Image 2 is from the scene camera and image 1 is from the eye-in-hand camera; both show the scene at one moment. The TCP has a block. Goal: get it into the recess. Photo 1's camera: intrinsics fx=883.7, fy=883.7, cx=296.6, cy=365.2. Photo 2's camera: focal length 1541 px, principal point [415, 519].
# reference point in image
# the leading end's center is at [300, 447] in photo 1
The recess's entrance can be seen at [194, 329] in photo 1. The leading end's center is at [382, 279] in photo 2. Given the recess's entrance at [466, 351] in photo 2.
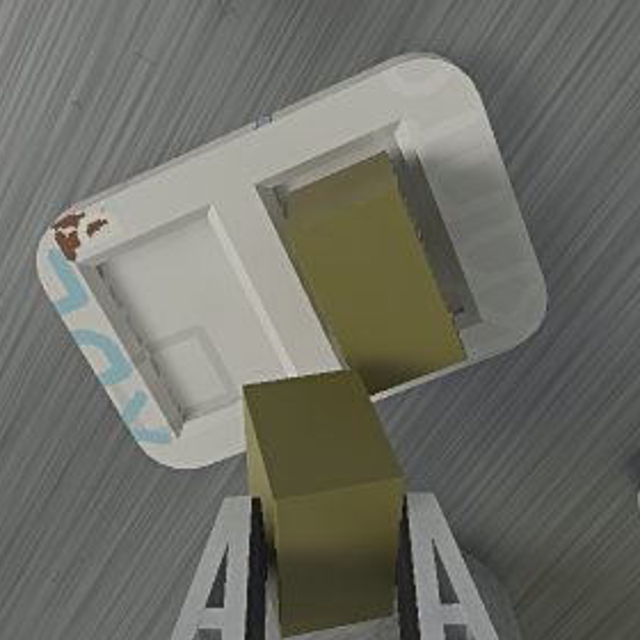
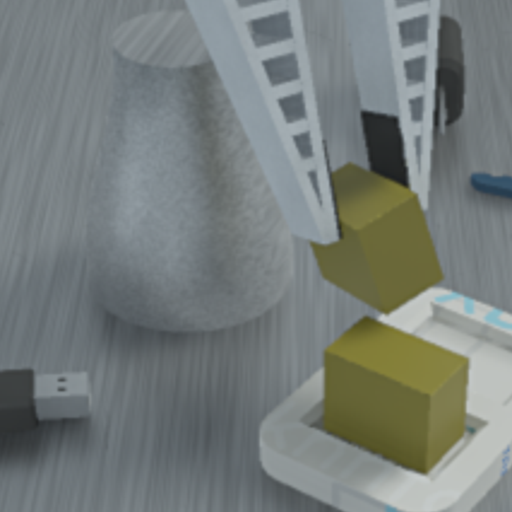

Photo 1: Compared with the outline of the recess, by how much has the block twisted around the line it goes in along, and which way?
Clockwise, 22°.
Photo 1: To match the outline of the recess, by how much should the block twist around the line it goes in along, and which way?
Anticlockwise, 22°.
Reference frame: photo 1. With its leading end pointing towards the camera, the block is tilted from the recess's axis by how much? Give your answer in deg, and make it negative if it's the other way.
10
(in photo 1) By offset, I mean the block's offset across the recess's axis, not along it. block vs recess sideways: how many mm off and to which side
19 mm, right
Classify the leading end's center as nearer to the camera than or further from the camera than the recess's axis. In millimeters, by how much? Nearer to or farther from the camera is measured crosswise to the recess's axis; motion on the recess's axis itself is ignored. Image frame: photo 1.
Further, 7 mm
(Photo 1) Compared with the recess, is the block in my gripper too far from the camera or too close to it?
It's too far from the camera.
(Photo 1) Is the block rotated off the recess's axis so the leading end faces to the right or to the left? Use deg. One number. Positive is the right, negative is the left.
-15
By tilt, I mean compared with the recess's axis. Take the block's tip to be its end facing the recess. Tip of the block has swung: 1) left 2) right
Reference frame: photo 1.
1
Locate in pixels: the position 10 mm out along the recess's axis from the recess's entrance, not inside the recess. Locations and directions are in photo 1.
[186, 355]
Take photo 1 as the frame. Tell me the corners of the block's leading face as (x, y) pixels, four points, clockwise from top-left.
[241, 384], [355, 366], [351, 501], [250, 519]
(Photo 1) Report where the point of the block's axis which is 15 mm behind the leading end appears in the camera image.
[325, 522]
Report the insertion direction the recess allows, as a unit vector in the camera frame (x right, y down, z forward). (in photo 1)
[0.02, -0.44, 0.90]
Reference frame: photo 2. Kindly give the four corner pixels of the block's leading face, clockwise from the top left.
[323, 279], [378, 244], [444, 279], [387, 317]
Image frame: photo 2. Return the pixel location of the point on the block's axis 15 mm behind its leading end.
[362, 222]
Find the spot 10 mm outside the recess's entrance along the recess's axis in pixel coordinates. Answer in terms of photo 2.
[469, 316]
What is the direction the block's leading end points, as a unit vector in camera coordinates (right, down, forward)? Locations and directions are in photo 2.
[0.27, 0.73, 0.63]
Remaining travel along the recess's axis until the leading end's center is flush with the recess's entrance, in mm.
20 mm
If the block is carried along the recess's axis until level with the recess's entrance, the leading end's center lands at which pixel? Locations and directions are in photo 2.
[380, 352]
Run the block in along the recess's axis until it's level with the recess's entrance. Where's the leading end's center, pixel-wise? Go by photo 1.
[302, 383]
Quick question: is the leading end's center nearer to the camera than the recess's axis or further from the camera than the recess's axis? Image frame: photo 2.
Nearer
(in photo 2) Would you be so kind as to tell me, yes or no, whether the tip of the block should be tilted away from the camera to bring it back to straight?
Yes
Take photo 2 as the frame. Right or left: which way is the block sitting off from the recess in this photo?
left
